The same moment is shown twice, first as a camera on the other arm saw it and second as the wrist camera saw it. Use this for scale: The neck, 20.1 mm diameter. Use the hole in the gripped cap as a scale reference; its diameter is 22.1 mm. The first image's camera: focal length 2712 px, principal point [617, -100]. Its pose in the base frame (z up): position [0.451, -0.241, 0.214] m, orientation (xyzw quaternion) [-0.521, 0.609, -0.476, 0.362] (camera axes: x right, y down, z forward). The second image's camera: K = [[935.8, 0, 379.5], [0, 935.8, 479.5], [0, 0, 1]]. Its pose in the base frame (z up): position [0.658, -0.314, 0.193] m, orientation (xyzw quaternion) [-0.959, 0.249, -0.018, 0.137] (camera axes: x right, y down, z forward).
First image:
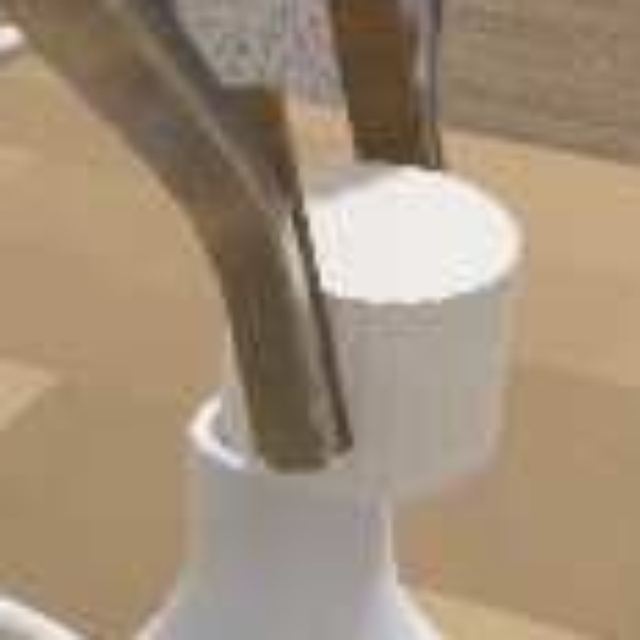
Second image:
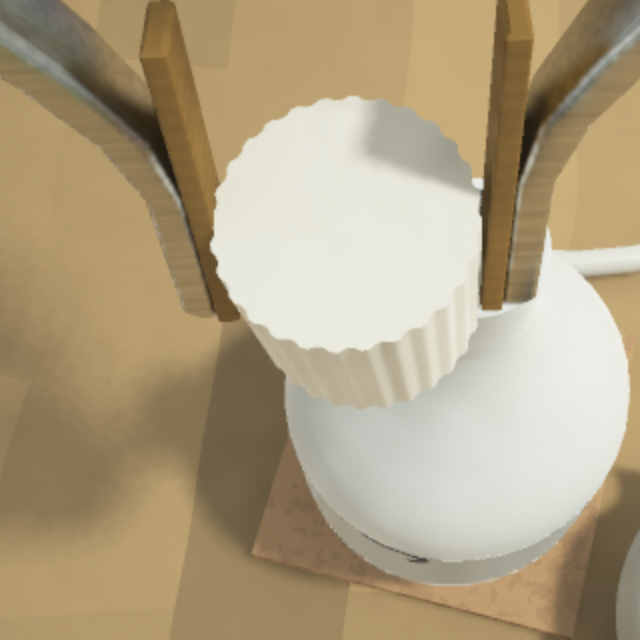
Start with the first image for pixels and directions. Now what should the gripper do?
Swing the gripped cap's upper end 3 degrees left and 5 degrees away from the camera, pivoting on its leading end. Shift the gripped cap 6.3 mm left and 16.8 mm away from the camera. Then push it straight on.
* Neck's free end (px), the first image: [293, 424]
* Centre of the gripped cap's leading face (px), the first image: [358, 422]
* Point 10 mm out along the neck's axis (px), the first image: [295, 332]
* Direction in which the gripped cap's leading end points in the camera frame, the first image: [-0.12, 0.92, 0.37]
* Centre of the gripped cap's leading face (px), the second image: [367, 301]
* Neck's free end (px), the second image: [473, 244]
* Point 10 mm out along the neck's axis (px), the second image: [478, 201]
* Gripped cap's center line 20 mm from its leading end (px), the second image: [344, 223]
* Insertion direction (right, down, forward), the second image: [0.03, 0.27, 0.96]
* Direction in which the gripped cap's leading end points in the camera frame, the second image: [0.10, 0.18, 0.98]
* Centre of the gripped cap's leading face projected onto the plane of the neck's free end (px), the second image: [370, 334]
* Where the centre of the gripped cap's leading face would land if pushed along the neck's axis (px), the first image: [356, 509]
